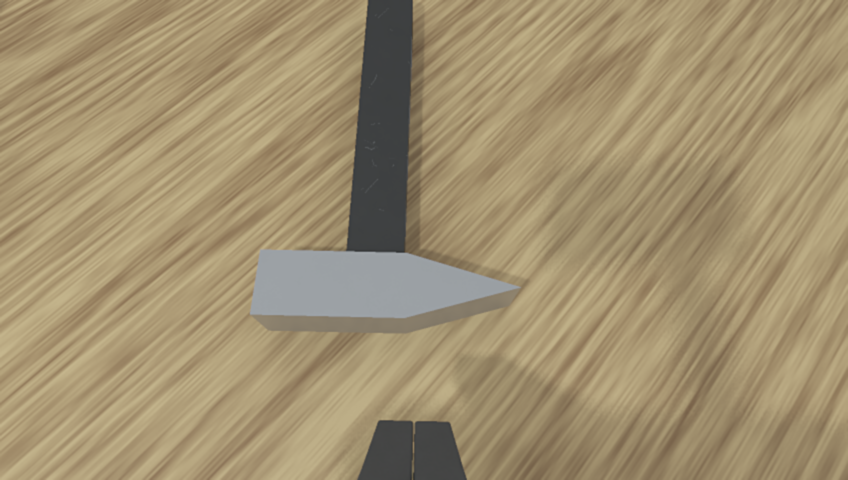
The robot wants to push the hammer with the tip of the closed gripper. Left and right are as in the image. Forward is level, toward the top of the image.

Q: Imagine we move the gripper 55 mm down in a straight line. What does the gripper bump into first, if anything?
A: Nothing
